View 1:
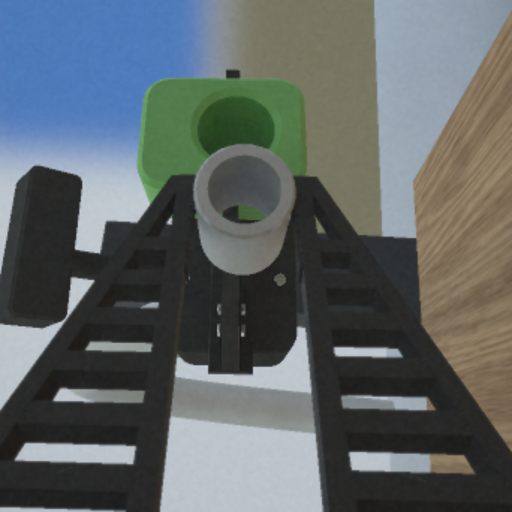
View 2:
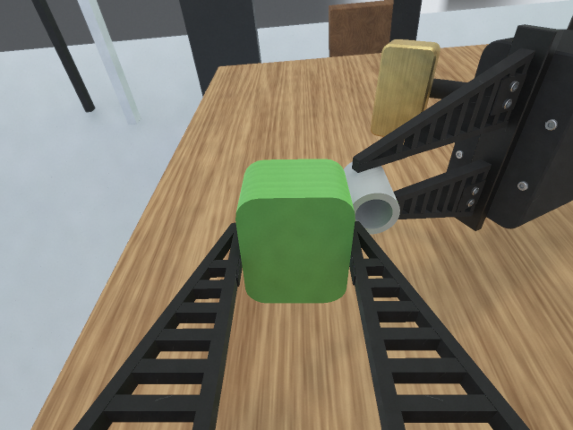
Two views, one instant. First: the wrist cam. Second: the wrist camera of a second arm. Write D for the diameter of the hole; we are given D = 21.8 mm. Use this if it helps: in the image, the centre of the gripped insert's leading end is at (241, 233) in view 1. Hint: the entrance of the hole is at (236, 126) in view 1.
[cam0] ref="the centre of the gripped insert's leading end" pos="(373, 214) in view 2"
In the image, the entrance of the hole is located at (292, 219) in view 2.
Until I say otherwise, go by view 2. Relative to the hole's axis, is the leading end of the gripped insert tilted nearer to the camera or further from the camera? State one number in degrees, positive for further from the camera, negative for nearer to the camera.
0
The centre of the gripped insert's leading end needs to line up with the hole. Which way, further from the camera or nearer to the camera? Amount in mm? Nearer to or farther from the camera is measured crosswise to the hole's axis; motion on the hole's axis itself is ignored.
nearer, 7.9 mm
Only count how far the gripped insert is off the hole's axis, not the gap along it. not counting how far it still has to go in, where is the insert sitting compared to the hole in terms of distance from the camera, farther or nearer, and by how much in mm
farther, 7.9 mm
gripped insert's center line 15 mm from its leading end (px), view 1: (243, 212)
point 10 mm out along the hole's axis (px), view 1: (236, 108)
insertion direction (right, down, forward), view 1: [0.02, 0.44, 0.90]
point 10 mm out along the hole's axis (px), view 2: (292, 204)
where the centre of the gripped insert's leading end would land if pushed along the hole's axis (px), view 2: (376, 222)
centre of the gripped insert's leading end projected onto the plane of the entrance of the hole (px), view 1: (241, 239)
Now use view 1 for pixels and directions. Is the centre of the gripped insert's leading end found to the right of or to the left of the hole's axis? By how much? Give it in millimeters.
right, 1.9 mm
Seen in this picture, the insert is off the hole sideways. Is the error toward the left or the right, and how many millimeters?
Toward the right, 1.9 mm
